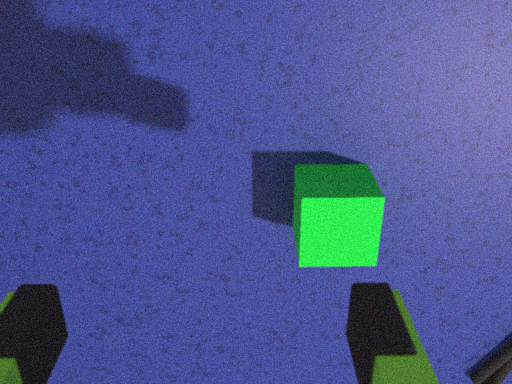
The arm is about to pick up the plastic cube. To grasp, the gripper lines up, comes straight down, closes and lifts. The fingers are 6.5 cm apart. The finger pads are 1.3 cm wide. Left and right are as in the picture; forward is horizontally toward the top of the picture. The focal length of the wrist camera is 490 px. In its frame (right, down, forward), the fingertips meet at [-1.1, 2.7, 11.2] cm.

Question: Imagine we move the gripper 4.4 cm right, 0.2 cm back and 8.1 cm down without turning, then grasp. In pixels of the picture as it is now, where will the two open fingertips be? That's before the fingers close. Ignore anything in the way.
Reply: [253, 171] and [424, 170]

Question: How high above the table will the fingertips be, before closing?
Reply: 1.1 cm

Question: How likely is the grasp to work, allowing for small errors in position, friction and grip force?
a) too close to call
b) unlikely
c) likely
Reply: c
